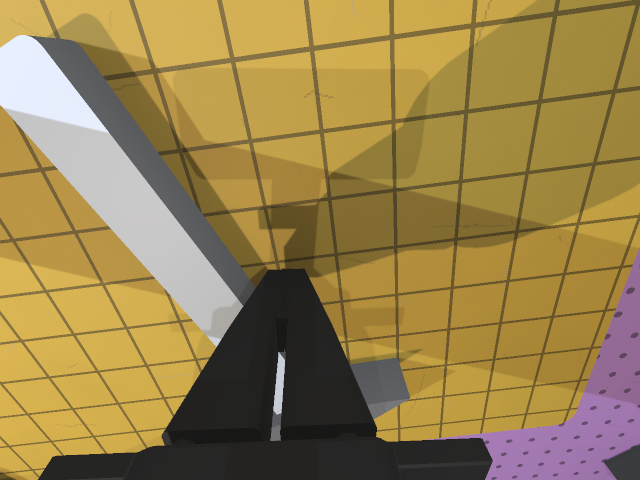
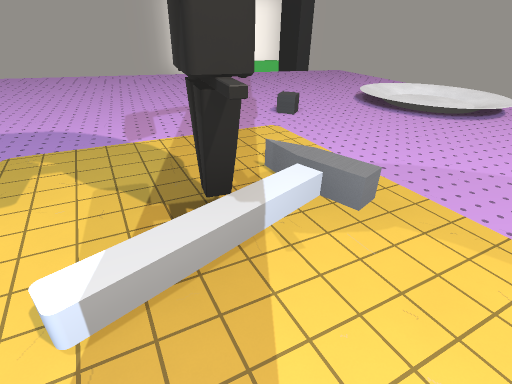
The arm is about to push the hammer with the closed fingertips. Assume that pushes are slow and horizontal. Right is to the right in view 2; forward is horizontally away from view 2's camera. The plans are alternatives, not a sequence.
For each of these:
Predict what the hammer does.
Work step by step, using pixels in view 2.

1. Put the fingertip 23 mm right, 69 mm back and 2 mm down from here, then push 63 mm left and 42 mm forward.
Center of mass: (313, 176)
Path: (246, 264) to (144, 214)
Looking along the push, its line passes 106 mm left of the center of mass.
Pushing on the left turns it clockwise.
Answer: It slides, and turns clockwise by about 25° (seen from above).

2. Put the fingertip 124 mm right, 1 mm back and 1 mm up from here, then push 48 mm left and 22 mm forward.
Center of mass: (313, 176)
Path: (398, 194) to (322, 178)
Looking along the push, its line passes 2 mm left of the center of mass.
That leaves almost no lever to turn it.
Answer: It slides along with almost no turn.
